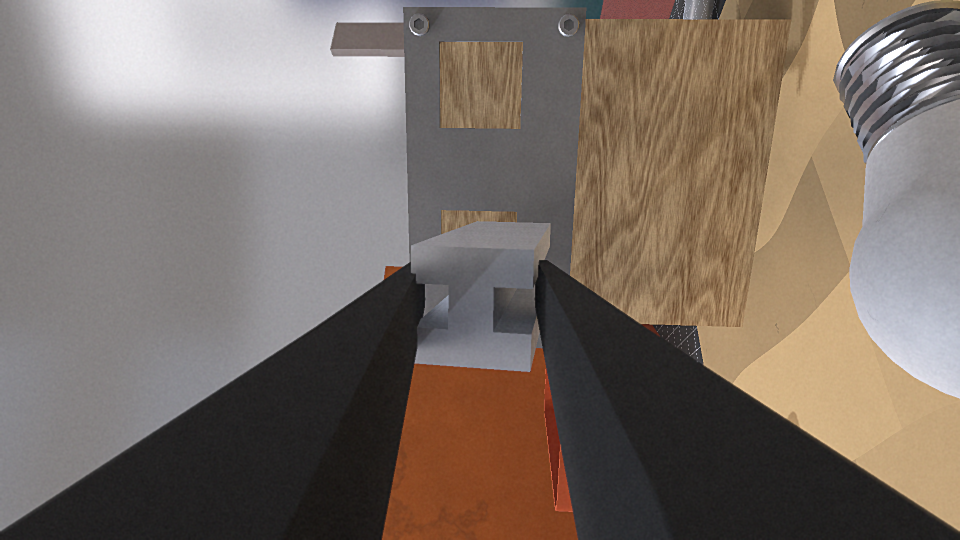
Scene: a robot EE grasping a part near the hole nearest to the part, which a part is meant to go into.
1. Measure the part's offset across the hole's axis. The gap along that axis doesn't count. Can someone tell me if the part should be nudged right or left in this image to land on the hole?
It should be nudged left.
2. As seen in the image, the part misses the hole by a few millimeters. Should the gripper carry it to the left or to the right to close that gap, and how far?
To the left, 13 mm
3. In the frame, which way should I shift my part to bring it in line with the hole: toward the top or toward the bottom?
top
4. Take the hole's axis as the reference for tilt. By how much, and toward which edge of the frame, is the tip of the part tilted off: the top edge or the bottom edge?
7° toward the bottom edge
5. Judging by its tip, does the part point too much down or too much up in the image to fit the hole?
down
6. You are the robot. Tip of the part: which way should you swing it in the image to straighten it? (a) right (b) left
b
